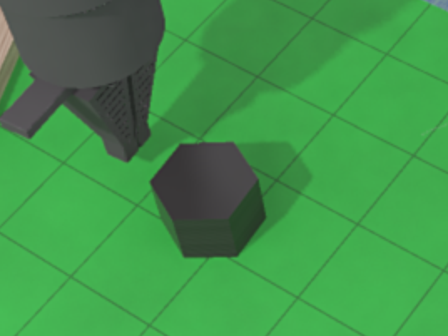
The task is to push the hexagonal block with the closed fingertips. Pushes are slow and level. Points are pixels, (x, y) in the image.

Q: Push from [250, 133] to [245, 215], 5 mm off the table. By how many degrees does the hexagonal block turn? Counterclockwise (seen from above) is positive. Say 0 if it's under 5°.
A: -45
